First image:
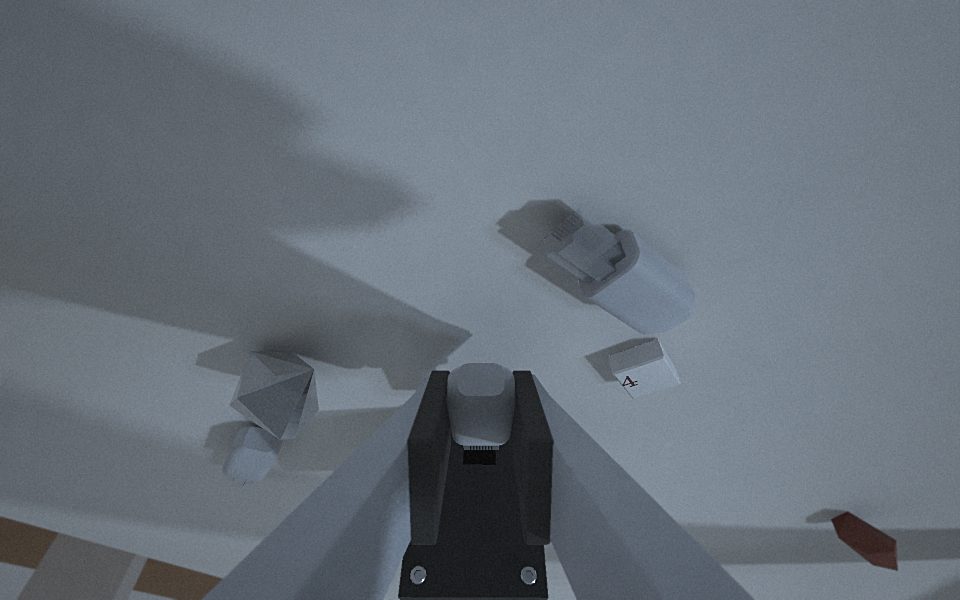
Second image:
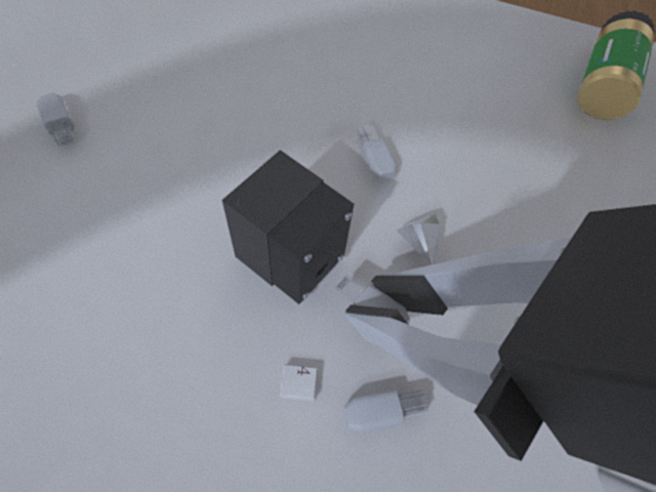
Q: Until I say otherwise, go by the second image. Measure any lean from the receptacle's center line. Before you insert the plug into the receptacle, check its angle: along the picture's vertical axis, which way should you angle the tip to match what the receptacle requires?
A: Up
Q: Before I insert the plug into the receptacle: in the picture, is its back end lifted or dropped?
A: Lifted
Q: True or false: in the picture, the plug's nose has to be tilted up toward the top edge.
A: True
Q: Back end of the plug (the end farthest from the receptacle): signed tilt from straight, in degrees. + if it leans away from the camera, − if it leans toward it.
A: -6.0°
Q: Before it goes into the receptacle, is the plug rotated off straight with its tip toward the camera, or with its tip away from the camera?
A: It's rotated with its tip away from the camera.
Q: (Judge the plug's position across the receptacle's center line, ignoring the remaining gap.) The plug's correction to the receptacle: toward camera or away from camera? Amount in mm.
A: Away from camera, 1.4 mm.
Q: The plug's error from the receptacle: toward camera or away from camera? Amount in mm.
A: Toward camera, 1.4 mm.
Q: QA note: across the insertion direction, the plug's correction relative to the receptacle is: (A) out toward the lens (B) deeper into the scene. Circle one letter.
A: B
